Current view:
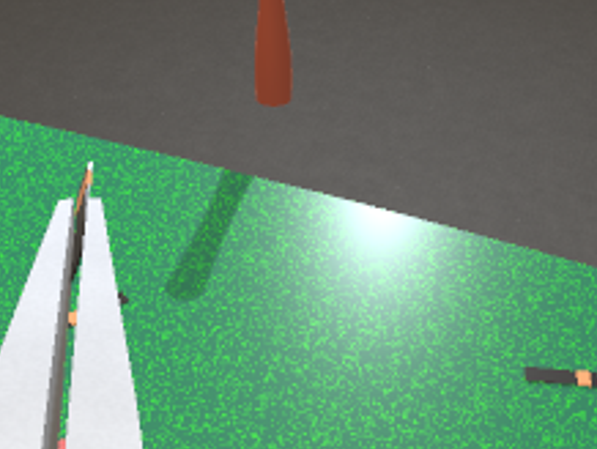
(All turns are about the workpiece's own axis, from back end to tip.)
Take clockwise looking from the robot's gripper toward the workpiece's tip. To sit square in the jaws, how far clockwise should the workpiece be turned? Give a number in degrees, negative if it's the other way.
-18
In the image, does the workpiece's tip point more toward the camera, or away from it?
away
